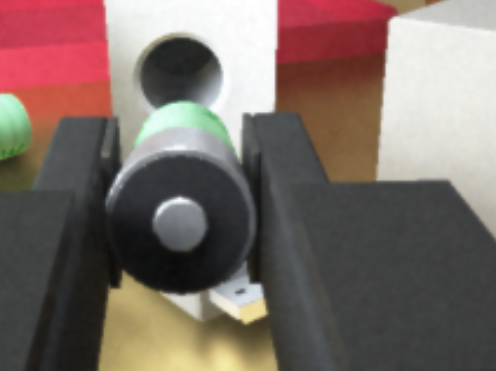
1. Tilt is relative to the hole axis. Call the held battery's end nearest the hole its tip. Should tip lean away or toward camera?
toward
